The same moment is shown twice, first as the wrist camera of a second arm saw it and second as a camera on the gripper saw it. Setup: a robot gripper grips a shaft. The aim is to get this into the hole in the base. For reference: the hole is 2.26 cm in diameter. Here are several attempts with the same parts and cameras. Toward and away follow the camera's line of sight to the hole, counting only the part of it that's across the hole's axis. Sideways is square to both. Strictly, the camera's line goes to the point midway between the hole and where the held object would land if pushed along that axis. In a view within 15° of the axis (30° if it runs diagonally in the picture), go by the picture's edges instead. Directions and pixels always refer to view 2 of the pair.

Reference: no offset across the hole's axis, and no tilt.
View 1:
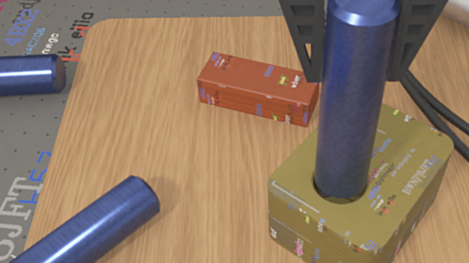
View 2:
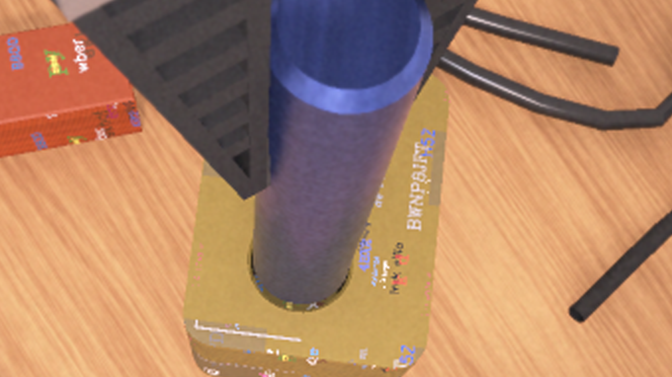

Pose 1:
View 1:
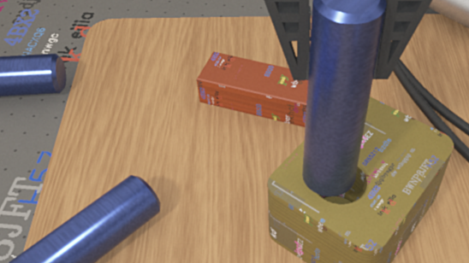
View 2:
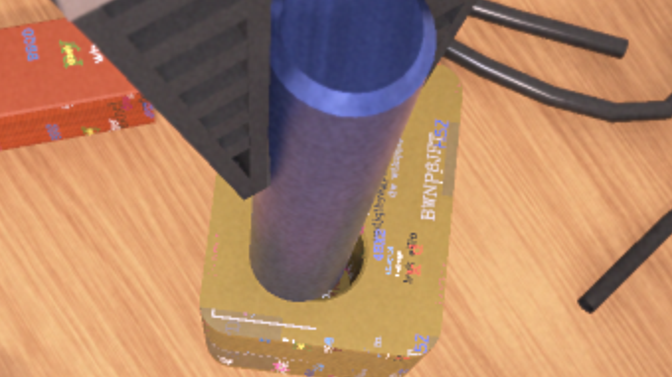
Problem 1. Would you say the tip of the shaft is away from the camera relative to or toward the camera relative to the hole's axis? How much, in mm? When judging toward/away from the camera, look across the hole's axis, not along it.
toward, 3 mm

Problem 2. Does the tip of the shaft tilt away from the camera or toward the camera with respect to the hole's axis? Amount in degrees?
0 degrees

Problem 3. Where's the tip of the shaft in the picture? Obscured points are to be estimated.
[297, 257]

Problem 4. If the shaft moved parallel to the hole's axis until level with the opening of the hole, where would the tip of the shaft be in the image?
[296, 259]

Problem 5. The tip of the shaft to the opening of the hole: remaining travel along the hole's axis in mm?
2 mm

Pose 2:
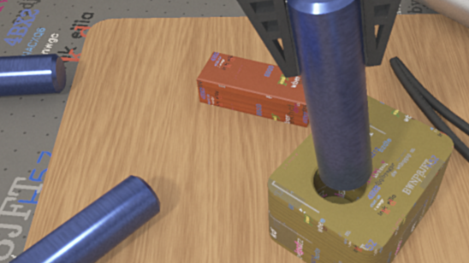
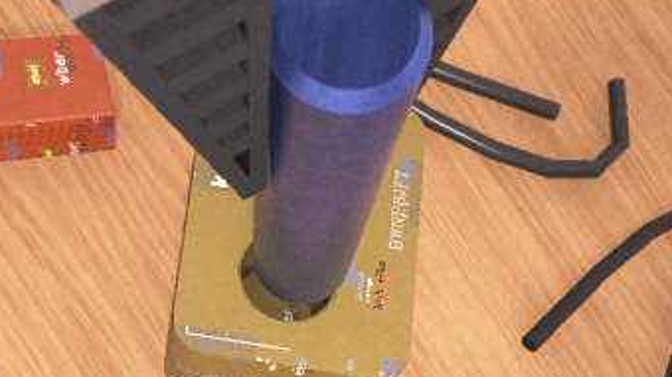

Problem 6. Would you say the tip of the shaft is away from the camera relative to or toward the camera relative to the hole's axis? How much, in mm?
away, 2 mm

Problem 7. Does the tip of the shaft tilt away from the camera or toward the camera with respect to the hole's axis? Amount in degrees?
away, 8 degrees

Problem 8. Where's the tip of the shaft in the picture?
[300, 259]

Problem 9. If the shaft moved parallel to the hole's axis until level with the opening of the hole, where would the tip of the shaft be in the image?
[295, 269]

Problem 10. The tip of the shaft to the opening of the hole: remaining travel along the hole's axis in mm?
6 mm

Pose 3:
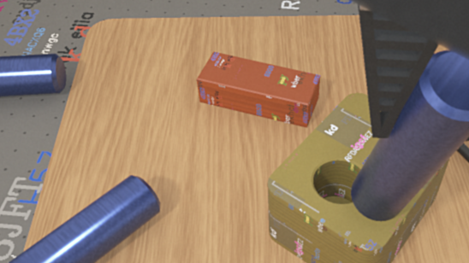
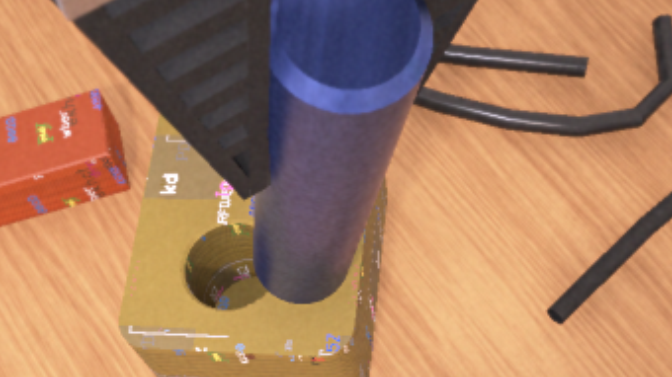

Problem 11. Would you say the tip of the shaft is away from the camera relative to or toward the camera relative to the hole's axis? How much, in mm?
toward, 8 mm

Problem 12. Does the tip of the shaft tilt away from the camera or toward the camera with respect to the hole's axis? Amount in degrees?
away, 14 degrees

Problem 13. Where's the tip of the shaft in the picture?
[300, 259]

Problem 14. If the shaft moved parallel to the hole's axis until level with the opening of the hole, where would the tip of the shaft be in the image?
[303, 266]

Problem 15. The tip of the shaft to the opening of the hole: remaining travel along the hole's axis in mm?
3 mm

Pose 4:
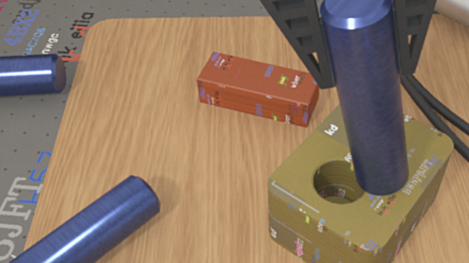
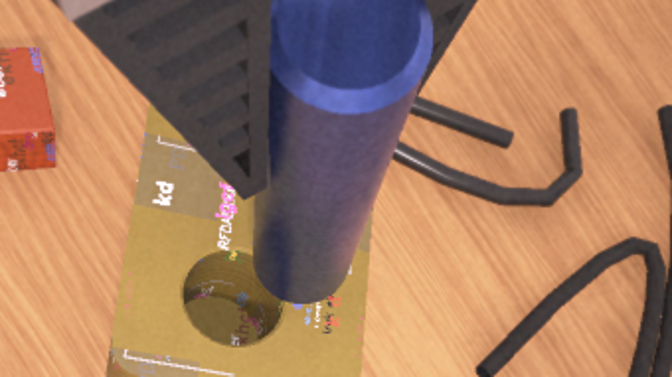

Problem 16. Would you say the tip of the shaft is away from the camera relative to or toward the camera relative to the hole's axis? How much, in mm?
away, 15 mm

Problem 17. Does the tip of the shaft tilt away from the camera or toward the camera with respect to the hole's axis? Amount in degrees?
away, 11 degrees

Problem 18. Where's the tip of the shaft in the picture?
[300, 259]

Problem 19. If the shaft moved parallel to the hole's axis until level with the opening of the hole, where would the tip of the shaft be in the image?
[298, 263]

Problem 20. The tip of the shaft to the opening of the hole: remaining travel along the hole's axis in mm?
2 mm
